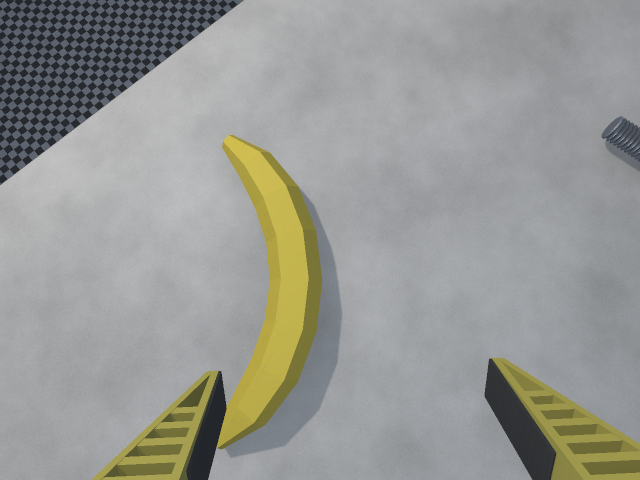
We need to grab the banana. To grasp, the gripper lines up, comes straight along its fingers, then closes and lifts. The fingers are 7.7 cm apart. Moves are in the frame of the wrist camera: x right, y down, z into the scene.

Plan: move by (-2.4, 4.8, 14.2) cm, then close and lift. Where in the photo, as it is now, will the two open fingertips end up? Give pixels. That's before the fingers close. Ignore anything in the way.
(239, 383) and (358, 377)

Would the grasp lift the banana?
No

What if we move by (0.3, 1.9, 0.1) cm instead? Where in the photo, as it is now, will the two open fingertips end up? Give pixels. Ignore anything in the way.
(233, 452) and (493, 439)

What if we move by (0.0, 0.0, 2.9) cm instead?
(243, 360) and (453, 350)
